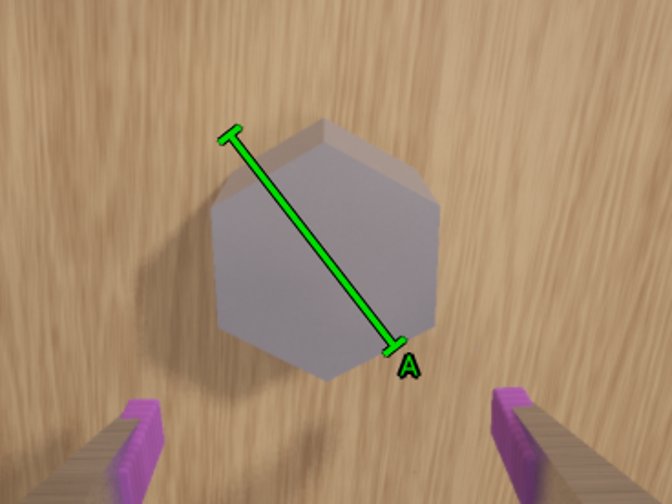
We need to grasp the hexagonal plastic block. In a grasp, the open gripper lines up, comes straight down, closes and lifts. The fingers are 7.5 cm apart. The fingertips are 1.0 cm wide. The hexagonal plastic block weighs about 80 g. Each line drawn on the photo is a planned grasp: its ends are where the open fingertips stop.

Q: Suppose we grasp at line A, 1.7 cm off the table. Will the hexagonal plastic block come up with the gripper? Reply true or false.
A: true
